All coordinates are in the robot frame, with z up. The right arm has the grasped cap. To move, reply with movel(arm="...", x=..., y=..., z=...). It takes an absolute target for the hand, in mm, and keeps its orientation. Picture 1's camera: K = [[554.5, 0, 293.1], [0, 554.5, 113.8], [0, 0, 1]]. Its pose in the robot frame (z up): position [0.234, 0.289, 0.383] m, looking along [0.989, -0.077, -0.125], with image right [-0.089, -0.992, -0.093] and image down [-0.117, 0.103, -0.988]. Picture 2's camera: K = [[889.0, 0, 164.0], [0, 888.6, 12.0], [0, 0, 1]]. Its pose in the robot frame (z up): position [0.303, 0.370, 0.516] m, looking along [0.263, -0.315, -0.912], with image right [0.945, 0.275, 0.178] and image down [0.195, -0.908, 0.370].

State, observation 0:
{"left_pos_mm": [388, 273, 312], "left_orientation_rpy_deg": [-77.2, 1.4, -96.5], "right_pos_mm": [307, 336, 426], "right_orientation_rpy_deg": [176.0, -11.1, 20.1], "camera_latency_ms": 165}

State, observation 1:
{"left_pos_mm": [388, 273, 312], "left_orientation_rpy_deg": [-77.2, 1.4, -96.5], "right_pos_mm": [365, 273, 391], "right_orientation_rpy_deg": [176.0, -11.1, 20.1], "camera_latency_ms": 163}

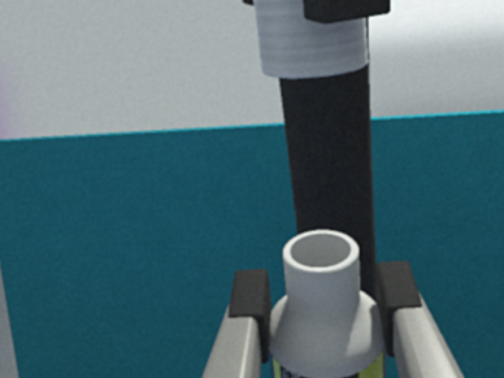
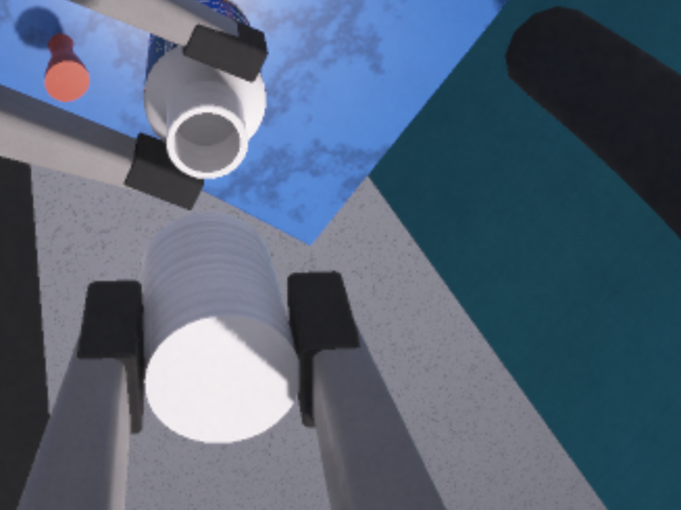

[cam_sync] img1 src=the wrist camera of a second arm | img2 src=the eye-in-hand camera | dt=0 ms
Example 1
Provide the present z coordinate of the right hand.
391
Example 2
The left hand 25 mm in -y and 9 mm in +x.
movel(arm="left", x=397, y=248, z=312)
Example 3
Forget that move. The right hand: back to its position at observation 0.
movel(arm="right", x=307, y=336, z=426)
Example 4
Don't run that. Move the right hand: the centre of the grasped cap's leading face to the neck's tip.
movel(arm="right", x=377, y=274, z=341)
